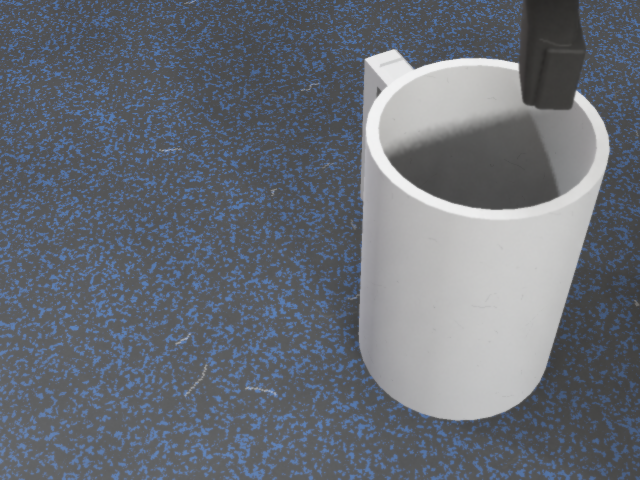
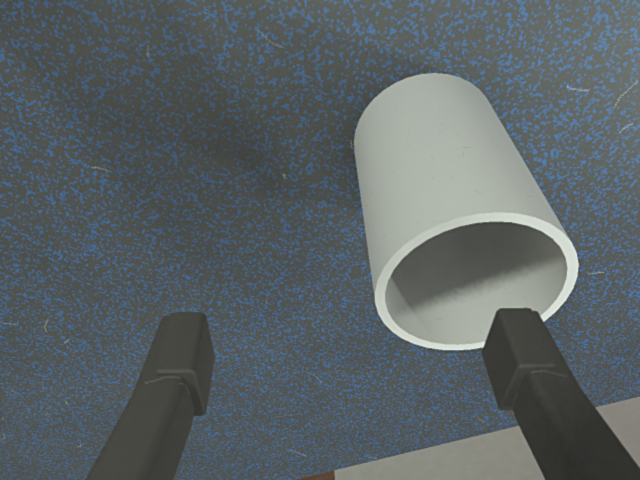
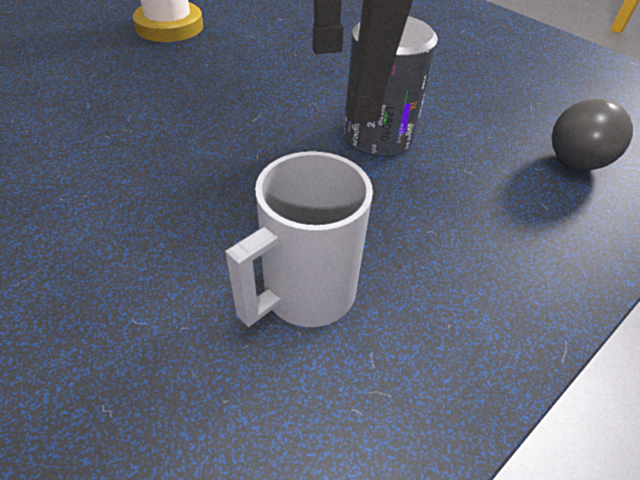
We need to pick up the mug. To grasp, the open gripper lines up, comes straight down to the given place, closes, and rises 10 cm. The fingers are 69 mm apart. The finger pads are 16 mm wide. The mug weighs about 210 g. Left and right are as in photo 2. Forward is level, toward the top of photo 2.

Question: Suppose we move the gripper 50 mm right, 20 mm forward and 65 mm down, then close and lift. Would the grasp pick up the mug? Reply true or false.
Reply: false

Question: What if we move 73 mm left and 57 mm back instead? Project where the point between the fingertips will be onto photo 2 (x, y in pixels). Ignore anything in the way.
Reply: (117, 448)

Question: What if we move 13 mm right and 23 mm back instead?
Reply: (393, 384)

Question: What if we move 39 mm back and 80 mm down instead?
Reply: (333, 237)

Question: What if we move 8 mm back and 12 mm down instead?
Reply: (346, 315)

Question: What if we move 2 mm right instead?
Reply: (360, 333)

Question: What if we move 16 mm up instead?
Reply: (355, 391)

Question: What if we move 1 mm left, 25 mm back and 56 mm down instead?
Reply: (334, 252)

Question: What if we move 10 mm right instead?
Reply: (388, 331)
